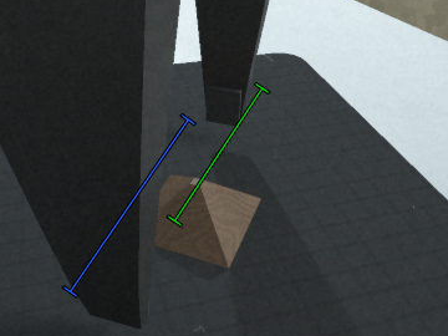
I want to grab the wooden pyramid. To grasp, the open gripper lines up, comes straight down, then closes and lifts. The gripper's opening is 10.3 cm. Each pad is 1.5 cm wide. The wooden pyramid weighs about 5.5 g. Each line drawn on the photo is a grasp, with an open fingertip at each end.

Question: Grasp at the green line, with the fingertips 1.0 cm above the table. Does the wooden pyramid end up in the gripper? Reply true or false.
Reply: false
